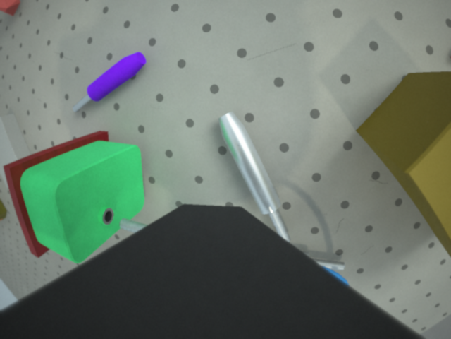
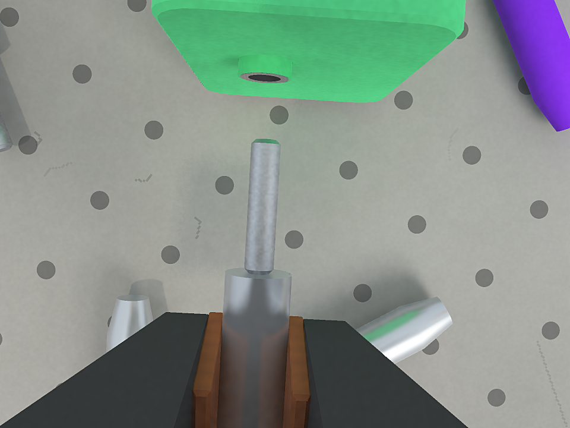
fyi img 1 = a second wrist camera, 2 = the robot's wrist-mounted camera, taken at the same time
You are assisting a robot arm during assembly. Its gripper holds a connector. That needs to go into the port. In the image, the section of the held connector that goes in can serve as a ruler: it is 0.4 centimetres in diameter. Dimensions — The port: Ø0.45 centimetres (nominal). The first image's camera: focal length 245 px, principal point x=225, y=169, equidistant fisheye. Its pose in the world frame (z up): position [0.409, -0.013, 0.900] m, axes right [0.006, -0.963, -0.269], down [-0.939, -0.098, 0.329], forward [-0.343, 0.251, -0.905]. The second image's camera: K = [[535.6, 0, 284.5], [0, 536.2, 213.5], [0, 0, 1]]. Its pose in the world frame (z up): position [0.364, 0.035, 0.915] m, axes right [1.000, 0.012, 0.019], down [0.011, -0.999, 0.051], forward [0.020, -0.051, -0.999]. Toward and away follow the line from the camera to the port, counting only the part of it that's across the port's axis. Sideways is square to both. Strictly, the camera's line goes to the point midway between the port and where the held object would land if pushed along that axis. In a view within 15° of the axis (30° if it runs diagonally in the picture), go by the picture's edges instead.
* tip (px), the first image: x=121, y=223
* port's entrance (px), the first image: x=108, y=216
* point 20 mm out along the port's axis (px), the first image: x=151, y=229
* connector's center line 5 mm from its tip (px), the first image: x=132, y=226
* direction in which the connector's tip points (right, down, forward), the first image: [-0.96, -0.14, 0.23]
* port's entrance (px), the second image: x=264, y=77
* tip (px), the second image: x=266, y=139
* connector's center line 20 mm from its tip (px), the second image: x=257, y=287
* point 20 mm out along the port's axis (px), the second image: x=256, y=222
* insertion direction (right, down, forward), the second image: [0.06, -1.00, -0.05]
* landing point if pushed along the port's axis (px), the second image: x=270, y=74
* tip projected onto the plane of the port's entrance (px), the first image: x=104, y=217
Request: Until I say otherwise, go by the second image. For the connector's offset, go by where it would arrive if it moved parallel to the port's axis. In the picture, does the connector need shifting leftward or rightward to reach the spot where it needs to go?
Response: It needs shifting leftward.
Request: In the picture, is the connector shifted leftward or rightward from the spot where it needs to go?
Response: It's shifted rightward.
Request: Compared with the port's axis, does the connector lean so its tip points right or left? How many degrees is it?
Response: 0.0°
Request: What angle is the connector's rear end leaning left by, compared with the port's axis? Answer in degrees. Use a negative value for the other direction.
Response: 0.0
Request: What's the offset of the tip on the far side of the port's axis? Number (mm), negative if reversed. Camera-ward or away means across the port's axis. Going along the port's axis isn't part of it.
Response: -2.3
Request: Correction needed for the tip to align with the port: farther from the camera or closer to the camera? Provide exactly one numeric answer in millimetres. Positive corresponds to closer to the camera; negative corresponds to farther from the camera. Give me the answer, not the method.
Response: -2.3
